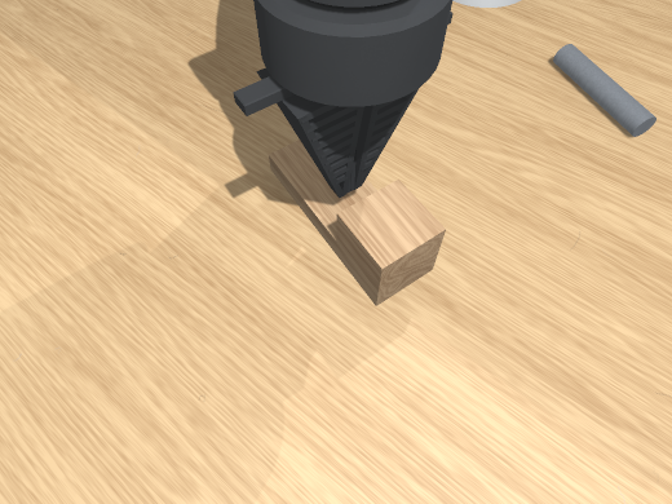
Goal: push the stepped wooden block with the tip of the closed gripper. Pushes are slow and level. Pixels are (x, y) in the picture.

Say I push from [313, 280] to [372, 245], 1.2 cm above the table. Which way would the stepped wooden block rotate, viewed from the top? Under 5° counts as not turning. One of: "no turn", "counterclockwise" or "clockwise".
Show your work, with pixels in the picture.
In the picture, it goes mostly right.
The center of mass is at [361, 218].
The push's line passes below the center of mass.
Pushing right, below the center of mass, turns it counterclockwise.
Answer: counterclockwise
